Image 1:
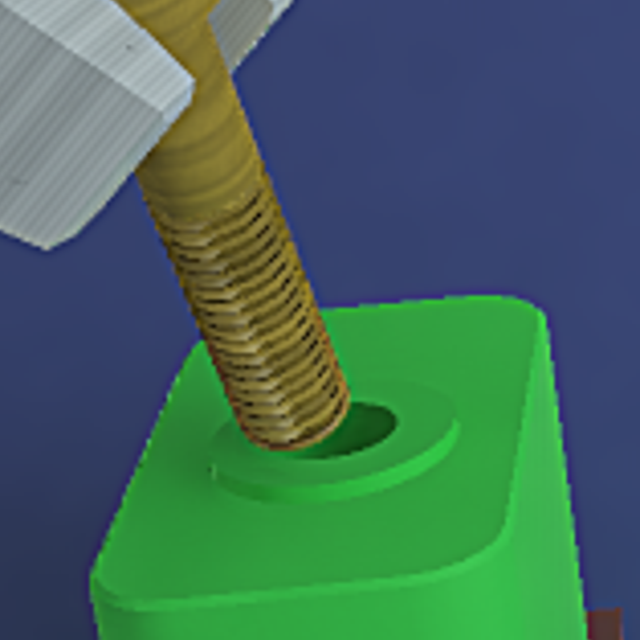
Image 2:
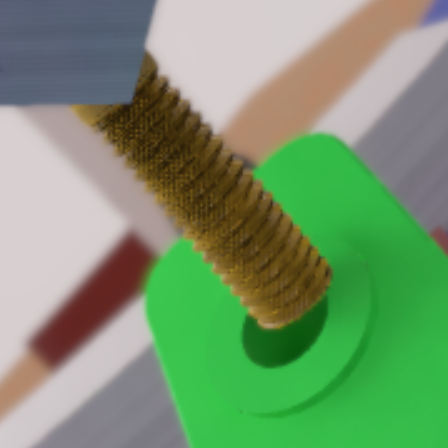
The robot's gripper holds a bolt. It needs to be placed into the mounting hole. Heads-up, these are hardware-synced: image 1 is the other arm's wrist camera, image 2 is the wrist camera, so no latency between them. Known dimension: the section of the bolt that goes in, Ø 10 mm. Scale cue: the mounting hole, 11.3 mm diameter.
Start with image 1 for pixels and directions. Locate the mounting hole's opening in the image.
(333, 430)
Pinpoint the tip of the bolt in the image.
(295, 411)
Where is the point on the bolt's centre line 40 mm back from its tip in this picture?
(161, 73)
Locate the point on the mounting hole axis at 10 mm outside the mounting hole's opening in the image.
(316, 326)
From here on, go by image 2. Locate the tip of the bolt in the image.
(297, 297)
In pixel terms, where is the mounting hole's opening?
(283, 320)
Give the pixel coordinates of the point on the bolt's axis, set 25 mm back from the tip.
(145, 120)
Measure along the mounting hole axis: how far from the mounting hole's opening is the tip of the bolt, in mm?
1.9 mm
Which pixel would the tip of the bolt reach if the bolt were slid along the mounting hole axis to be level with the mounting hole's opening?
(306, 305)
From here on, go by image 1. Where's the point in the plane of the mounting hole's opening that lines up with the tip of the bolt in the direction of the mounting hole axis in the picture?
(299, 431)
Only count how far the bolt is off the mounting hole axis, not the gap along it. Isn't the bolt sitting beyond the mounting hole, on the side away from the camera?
Yes
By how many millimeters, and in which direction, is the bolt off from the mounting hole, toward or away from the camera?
1.1 mm away from the camera
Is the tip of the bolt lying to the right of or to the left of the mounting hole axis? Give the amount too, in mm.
left, 2.9 mm
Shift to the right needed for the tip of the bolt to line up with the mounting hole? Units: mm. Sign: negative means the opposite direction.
2.9
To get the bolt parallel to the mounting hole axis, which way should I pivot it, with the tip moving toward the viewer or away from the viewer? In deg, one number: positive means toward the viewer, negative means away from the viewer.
21
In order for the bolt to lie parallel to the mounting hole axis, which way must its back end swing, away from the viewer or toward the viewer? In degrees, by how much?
away, 21°
